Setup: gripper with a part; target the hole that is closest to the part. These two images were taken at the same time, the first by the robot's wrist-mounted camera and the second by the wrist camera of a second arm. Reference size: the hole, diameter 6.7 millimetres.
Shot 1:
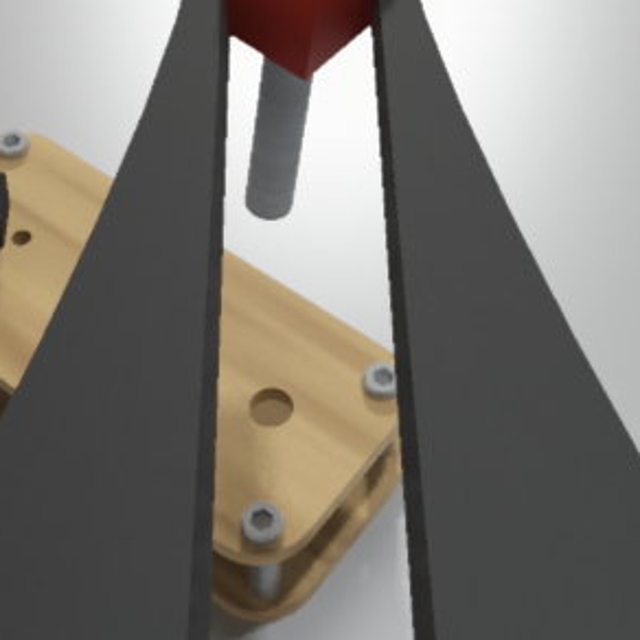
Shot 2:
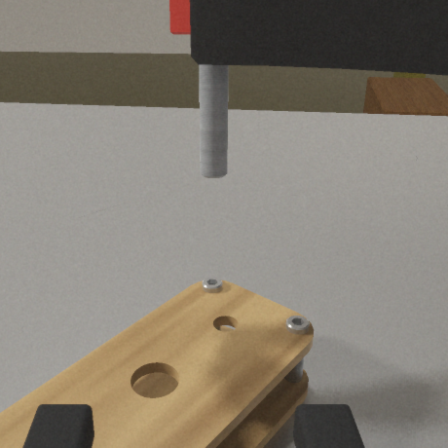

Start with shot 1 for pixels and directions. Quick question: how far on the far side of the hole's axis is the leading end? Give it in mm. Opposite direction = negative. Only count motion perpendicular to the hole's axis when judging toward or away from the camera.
3.0
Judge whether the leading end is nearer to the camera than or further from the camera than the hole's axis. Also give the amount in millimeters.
further, 3.0 mm
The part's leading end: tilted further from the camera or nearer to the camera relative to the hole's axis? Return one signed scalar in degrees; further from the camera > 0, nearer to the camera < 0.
0
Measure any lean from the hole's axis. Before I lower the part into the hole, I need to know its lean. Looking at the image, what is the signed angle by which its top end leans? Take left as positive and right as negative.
-7°
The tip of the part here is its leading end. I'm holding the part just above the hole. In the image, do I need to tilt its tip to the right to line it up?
Yes
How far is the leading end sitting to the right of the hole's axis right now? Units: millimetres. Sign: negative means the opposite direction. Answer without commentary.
0.9
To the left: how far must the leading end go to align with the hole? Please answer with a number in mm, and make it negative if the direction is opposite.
0.9
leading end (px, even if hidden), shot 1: (268, 204)
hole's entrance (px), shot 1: (271, 407)
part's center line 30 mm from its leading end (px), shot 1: (293, 33)
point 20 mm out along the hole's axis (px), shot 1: (267, 326)
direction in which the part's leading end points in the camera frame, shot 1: [-0.11, 0.74, 0.67]
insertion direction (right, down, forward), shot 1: [0.02, 0.74, 0.67]
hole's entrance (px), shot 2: (225, 323)
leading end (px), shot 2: (213, 175)
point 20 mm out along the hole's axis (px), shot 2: (226, 259)
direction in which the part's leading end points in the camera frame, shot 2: [0.01, 0.94, 0.34]
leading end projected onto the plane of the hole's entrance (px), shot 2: (214, 321)
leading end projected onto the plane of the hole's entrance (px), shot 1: (276, 389)
